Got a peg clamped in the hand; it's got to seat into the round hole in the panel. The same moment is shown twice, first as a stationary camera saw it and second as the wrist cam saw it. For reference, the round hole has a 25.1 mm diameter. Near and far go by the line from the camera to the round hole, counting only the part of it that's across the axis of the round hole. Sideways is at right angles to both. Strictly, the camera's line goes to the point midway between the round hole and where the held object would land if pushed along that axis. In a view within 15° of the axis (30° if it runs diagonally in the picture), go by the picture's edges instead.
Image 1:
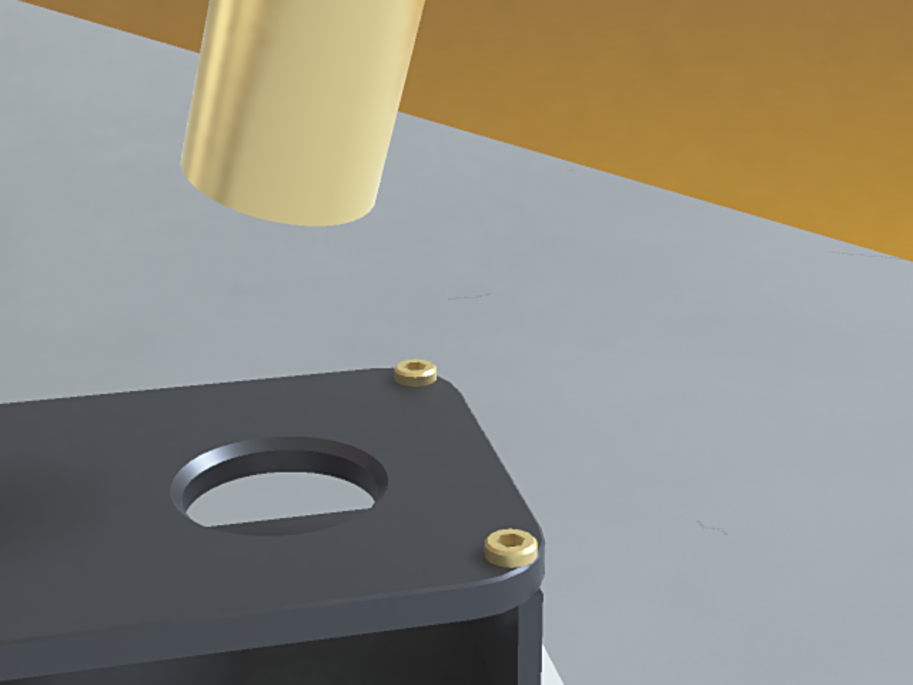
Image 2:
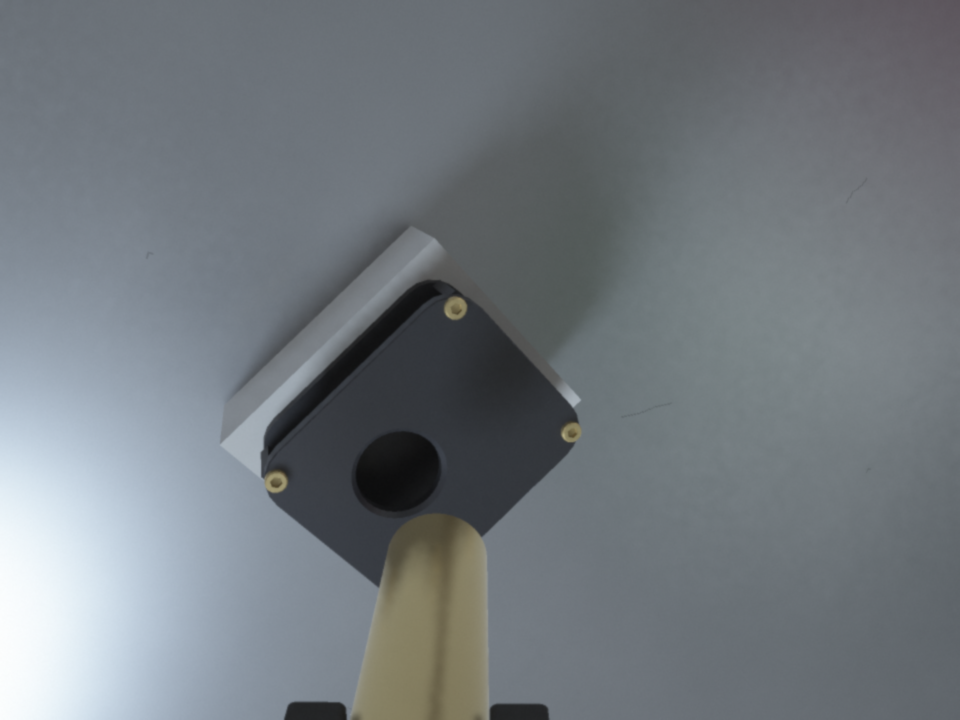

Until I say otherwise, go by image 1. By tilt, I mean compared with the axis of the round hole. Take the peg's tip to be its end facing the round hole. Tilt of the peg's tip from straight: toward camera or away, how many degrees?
Away, 9°
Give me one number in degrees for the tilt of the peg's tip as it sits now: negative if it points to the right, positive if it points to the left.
+13°
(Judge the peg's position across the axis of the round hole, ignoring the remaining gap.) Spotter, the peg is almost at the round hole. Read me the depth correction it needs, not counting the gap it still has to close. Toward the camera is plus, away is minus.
+6 mm
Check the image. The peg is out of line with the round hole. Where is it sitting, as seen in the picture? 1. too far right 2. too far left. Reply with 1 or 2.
1
